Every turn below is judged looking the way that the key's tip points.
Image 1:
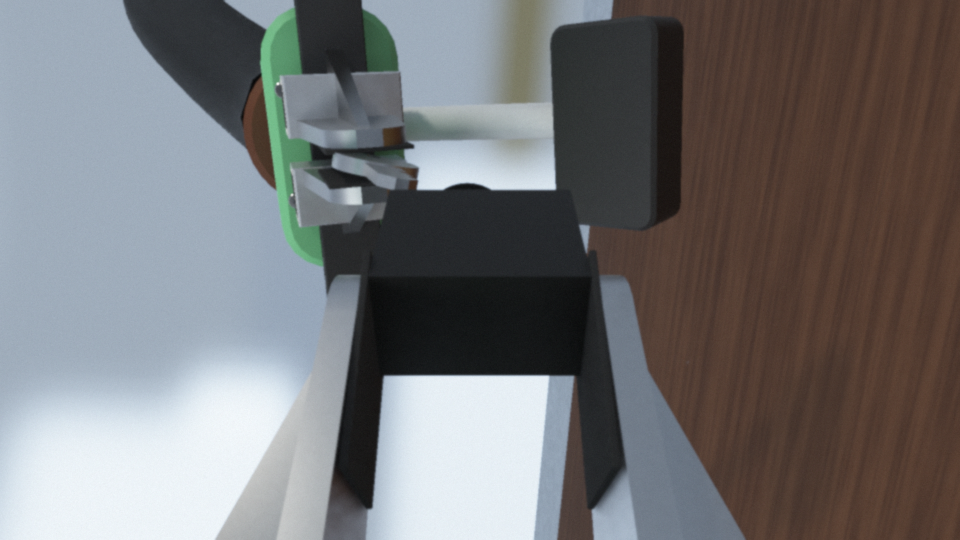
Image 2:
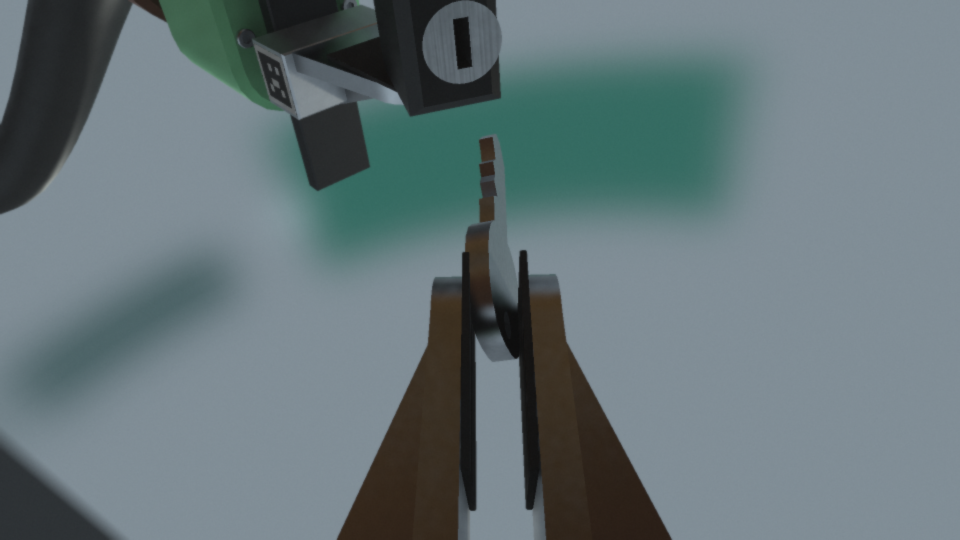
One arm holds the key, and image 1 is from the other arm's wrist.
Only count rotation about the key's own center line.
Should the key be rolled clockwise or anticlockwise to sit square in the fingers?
clockwise
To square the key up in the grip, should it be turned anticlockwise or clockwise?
clockwise
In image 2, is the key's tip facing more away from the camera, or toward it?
away
